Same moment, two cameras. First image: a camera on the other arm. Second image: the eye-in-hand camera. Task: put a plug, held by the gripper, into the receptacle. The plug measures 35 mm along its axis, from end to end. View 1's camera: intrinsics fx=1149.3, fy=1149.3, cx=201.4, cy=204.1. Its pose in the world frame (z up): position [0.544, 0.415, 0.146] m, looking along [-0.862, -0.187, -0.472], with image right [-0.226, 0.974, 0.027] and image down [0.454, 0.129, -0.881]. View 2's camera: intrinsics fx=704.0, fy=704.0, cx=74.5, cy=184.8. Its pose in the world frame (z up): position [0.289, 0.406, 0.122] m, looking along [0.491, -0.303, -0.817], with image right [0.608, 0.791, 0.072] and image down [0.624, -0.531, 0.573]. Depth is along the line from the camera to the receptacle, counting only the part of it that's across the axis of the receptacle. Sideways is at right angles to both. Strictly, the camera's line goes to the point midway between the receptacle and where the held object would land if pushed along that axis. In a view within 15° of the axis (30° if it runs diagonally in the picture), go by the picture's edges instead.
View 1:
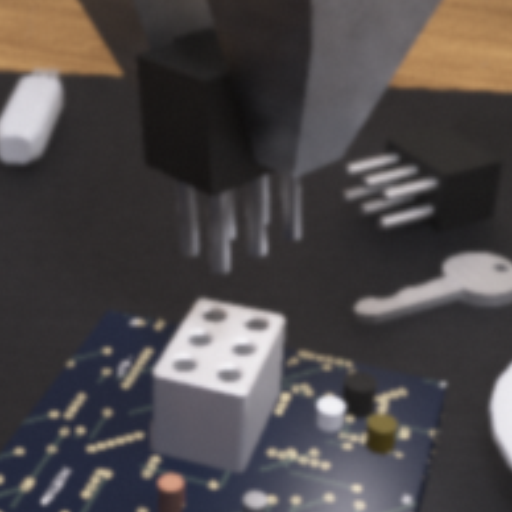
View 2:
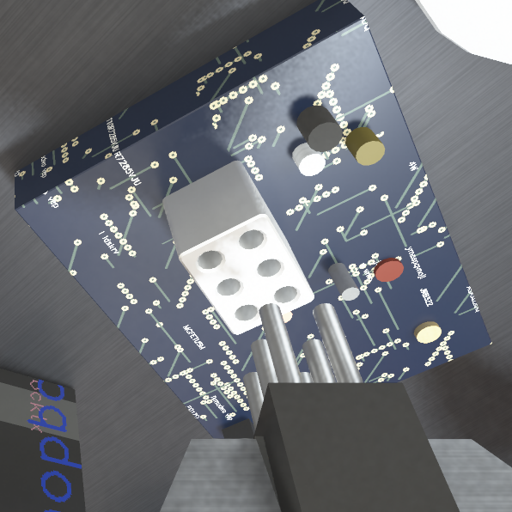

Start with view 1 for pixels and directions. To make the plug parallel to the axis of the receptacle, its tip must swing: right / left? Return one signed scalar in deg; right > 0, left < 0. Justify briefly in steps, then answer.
Tip at (241, 243)
20 mm back along its center line: (236, 135)
If it were straight, that would be at (246, 136)
The difference has a component of 10.0 px left
At about 6.2 px/mm, that's 10.0 / 6.2 = 1.6 mm
Its rear end leans asin(1.6 / 20) = 5° that way, so its tip points right
Answer: -5
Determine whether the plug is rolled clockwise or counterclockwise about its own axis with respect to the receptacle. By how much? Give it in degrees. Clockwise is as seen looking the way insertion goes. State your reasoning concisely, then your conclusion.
Across its tip, its midline runs from (199, 262) to (280, 226)
Matched to the receptacle, that would run from (224, 270) to (256, 219)
So it's rolled about 32° clockwise
Answer: 32° clockwise
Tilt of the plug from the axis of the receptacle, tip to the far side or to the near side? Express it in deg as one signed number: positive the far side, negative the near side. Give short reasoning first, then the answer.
Tip at (241, 243)
20 mm back along its center line: (236, 135)
If it were straight, that would be at (246, 136)
The difference has a component of 1.2 px to the far side
At about 2.59 px/mm, that's 1.2 / 2.59 = 0.5 mm
Its rear end leans asin(0.5 / 20) = 1° that way, so its tip points to the near side
Answer: -1
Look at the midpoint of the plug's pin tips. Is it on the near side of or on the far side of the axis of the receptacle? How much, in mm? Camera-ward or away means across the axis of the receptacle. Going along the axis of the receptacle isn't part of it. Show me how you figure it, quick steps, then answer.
View 1: tip at (241, 243), receptacle at (221, 342)
View 2: tip at (286, 345), receptacle at (249, 279)
Let g be the gap along the axis, d the offset away from view 1's camera, and s the offset to the right in view 1
s ≈ 2.7 mm
In view 1 it looks 16.7 mm out along the axis: 0.82 g + 0.57 d = 16.7
In view 2 it looks 11.4 mm out along the axis: 0.72 g - 0.63 d - 0.28 s = 11.4
Solving: g = 18.8 mm, d = 2.2 mm
Answer: 2.2 mm to the far side
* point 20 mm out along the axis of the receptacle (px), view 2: (284, 366)
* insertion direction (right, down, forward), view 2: [-0.07, -0.57, 0.82]
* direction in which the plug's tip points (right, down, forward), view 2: [0.00, -0.61, 0.79]
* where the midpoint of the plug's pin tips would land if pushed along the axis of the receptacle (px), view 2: (252, 265)
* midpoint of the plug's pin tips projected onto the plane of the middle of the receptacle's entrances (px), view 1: (236, 336)
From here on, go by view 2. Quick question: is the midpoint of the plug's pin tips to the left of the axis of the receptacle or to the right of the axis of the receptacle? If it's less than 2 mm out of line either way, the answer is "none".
none
